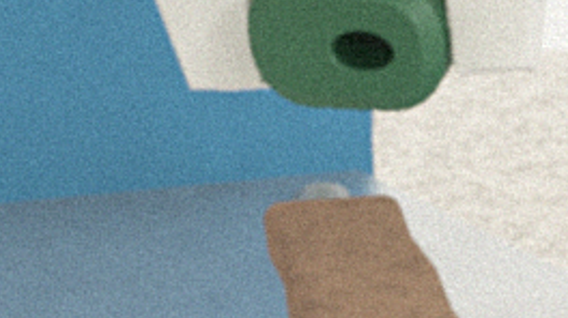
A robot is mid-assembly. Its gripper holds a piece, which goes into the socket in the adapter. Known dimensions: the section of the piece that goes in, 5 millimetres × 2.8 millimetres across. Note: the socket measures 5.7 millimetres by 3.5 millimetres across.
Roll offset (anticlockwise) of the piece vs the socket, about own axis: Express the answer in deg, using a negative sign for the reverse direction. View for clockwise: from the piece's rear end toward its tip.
0.0
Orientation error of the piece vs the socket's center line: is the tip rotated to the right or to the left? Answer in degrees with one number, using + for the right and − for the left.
-21.2
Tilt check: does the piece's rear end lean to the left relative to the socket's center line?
no
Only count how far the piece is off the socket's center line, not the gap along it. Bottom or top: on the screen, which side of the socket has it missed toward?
bottom
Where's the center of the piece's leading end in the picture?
(321,197)
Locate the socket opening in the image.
(361,52)
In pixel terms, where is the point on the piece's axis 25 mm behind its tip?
(367,304)
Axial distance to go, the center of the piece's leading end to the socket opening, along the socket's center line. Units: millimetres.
9 mm
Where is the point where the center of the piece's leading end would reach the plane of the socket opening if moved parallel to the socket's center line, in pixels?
(343,167)
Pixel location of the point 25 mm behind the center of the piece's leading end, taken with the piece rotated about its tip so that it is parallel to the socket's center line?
(237,310)
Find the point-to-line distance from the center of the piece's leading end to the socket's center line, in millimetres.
11 mm
